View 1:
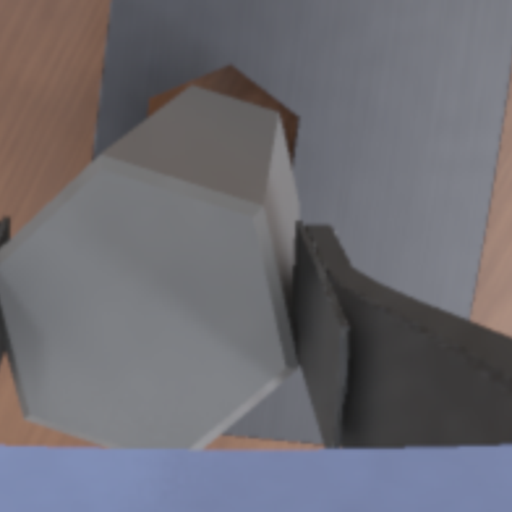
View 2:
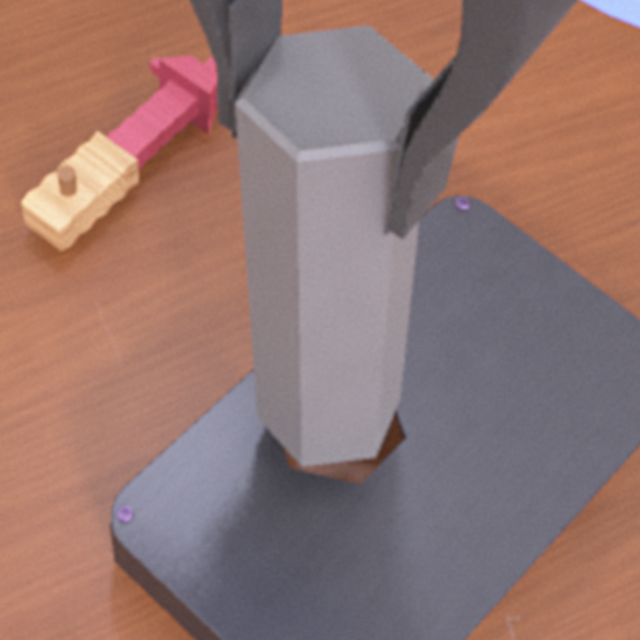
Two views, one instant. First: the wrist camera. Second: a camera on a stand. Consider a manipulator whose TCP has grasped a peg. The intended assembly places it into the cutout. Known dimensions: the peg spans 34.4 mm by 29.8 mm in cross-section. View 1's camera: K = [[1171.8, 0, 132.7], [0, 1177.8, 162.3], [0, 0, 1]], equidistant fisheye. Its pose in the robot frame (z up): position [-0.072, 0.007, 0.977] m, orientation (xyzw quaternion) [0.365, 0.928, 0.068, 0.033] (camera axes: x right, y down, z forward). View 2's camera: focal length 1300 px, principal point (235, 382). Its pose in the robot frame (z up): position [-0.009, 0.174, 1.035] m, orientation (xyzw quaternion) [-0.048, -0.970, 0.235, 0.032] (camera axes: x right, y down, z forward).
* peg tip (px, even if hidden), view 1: (212, 173)
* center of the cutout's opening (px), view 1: (219, 151)
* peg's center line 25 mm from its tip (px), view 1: (202, 193)
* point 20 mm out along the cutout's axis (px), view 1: (226, 167)
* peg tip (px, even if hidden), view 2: (328, 410)
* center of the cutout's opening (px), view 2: (337, 421)
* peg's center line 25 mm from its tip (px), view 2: (329, 352)
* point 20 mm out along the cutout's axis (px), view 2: (347, 384)
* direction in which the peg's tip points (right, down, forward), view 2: [0.05, 0.54, 0.84]
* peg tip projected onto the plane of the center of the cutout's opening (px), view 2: (325, 426)
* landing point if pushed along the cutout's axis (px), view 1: (210, 166)
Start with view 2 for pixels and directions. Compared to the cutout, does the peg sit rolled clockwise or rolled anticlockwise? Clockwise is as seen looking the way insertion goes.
anticlockwise
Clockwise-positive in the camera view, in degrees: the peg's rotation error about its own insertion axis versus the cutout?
-20°
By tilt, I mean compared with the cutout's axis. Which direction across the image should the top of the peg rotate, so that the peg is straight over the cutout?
Right
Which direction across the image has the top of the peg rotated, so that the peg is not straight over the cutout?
Left
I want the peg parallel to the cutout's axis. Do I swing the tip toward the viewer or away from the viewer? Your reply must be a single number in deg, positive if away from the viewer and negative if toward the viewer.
4
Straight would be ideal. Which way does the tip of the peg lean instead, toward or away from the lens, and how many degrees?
Toward the lens, 4°
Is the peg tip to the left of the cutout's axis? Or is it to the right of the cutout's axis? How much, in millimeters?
2.8 mm left
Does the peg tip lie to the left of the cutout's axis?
yes
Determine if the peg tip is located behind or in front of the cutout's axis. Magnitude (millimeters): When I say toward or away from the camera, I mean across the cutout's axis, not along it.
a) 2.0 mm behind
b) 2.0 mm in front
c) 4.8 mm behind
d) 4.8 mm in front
b
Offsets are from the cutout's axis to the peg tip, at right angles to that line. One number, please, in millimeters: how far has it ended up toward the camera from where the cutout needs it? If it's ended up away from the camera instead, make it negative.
+2.0 mm
